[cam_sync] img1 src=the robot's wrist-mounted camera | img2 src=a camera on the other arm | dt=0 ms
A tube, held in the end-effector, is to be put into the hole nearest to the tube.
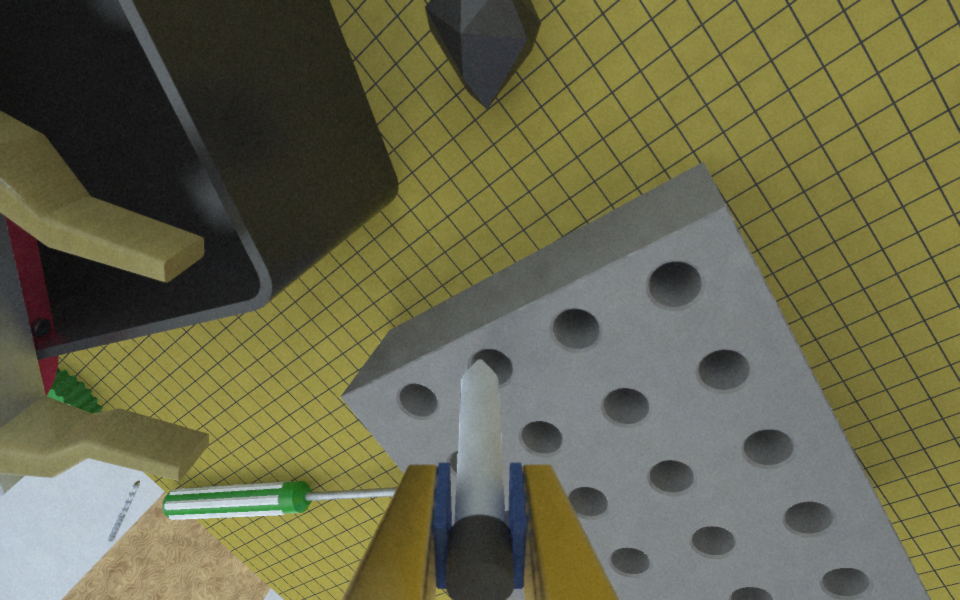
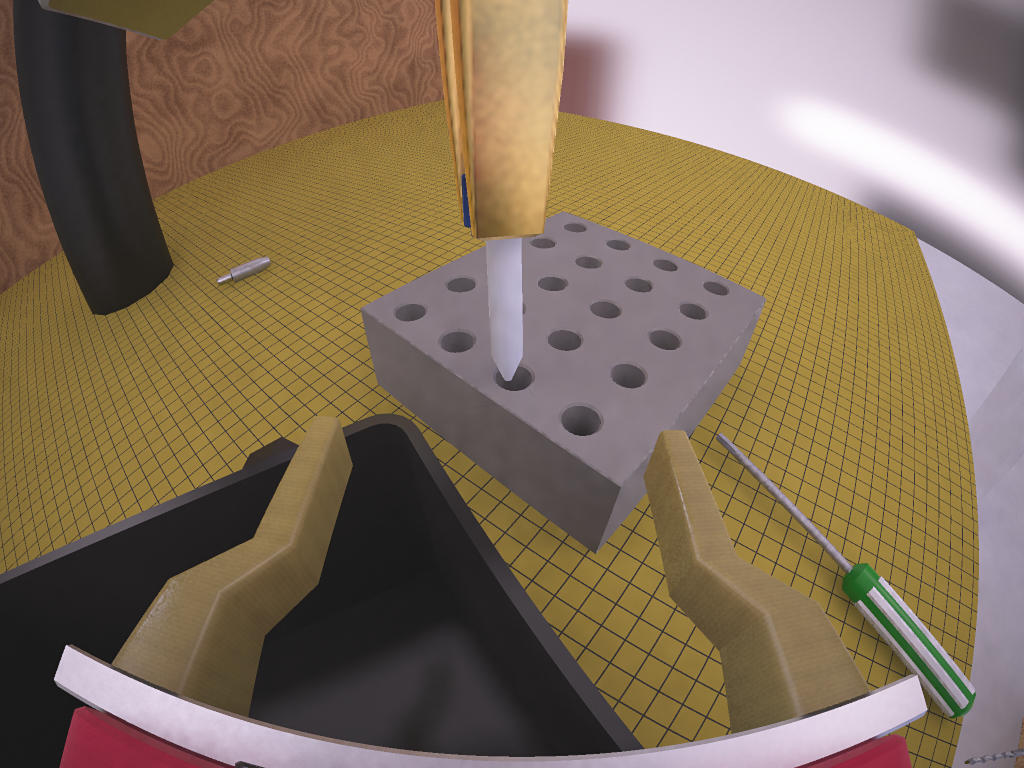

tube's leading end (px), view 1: (479, 363)
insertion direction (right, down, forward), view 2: [-0.02, 0.72, 0.69]
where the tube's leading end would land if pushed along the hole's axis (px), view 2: (507, 383)
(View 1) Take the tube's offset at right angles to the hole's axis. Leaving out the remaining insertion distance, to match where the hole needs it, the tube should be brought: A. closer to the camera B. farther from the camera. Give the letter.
B
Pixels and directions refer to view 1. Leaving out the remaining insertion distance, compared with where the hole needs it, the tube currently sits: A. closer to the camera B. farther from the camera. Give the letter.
A
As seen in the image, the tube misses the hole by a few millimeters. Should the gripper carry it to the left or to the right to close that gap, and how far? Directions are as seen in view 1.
To the right, 3.2 mm
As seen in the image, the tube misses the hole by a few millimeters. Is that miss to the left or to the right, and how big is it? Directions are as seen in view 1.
To the left, 3.2 mm
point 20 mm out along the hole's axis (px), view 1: (473, 416)
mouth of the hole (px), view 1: (491, 368)
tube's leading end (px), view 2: (507, 378)
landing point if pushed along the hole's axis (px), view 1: (481, 359)
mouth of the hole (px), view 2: (513, 376)
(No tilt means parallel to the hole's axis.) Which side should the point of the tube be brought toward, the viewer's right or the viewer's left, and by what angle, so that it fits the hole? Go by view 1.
The viewer's right, 13°
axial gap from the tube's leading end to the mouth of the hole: 1.7 mm
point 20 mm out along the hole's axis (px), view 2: (515, 323)
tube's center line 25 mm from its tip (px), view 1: (479, 427)
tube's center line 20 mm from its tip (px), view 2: (505, 316)
